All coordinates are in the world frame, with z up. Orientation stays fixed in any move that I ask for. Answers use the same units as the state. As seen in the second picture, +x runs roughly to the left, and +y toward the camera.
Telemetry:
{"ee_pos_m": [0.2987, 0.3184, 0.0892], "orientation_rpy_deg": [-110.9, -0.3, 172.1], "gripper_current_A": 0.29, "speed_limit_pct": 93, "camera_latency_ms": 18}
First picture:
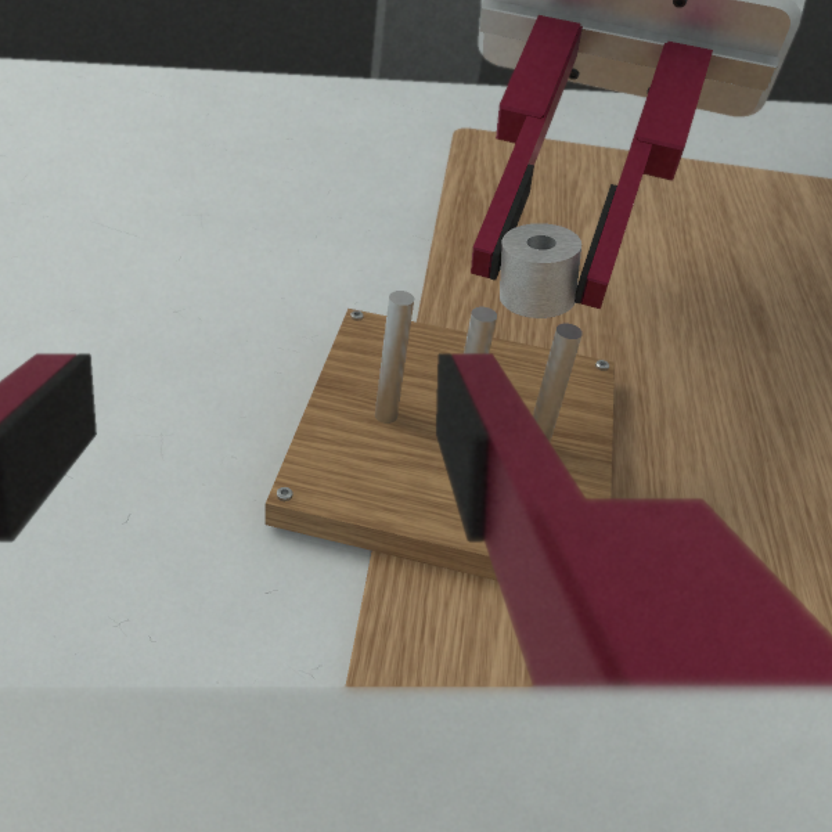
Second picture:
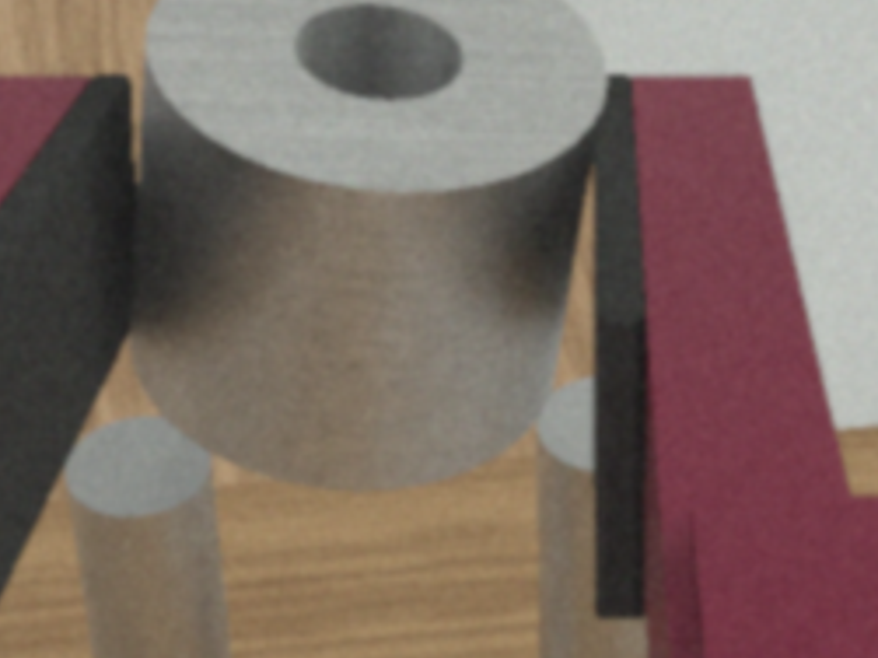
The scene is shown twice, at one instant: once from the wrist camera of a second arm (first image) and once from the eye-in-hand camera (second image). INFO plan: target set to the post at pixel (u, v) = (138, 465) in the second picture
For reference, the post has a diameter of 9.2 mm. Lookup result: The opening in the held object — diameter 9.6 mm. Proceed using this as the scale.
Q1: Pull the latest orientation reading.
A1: [-110.9, -0.3, 172.1]
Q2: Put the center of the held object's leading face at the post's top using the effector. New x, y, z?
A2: [0.3121, 0.3166, 0.0791]
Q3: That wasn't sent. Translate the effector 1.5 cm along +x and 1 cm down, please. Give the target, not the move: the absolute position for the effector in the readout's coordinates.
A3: [0.3137, 0.3184, 0.0792]
